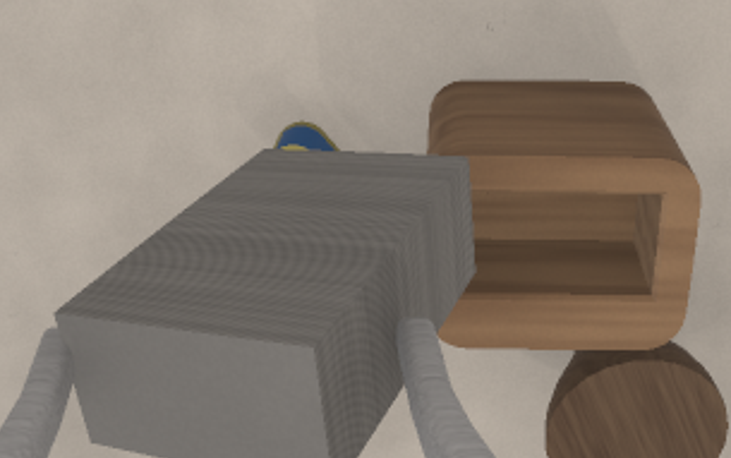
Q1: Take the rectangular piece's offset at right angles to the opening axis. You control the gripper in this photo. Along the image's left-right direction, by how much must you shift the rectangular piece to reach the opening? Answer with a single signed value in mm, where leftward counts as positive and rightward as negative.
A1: -37 mm

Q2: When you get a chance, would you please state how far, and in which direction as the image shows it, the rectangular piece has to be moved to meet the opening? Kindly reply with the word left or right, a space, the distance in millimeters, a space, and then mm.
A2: right 37 mm

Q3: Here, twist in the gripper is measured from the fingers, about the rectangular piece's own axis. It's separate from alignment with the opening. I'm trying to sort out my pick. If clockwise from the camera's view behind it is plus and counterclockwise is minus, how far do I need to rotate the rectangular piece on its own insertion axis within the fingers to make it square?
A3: 7.2°

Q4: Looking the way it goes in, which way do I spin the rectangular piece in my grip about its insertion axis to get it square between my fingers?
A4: Clockwise

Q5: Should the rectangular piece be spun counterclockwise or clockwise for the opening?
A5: Clockwise

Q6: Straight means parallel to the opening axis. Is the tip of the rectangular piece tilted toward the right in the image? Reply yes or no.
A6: yes

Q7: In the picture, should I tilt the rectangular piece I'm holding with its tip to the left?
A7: Yes

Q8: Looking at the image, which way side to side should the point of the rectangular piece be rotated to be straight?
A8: Left

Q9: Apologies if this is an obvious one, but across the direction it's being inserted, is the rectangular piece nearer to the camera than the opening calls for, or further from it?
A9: nearer

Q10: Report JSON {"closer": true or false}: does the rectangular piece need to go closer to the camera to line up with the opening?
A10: {"closer": false}
